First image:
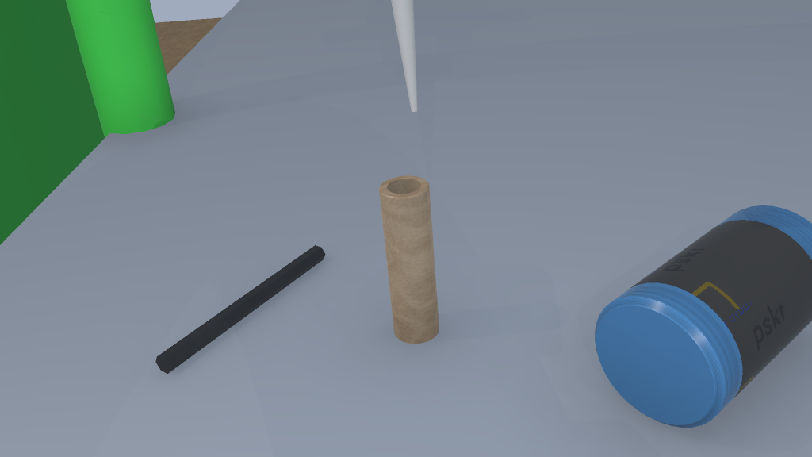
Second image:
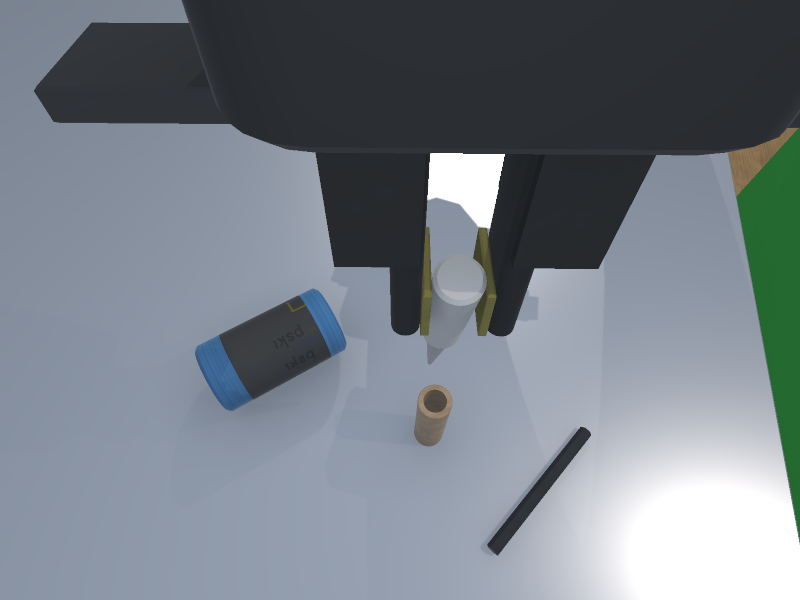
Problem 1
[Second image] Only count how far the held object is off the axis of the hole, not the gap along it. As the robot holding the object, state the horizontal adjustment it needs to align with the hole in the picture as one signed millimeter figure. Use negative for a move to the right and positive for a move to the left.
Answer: -5.6 mm
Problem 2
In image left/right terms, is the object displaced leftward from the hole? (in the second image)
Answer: Yes
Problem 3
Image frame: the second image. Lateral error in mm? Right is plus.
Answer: -5.6 mm
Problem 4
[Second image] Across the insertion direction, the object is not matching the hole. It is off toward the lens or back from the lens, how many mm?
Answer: Back from the lens, 7.1 mm.
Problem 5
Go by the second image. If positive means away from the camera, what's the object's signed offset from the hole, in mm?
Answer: +7.1 mm
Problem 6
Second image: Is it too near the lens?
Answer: No
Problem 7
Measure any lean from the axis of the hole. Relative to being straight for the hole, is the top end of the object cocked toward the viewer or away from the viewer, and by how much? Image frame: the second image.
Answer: Toward the viewer, 11°
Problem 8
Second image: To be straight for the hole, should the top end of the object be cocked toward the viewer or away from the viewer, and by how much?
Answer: Away from the viewer, 11°
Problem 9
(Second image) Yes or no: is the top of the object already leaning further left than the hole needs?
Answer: no
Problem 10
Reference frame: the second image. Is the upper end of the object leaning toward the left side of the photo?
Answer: No
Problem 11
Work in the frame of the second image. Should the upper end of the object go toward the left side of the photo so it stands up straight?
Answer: Yes
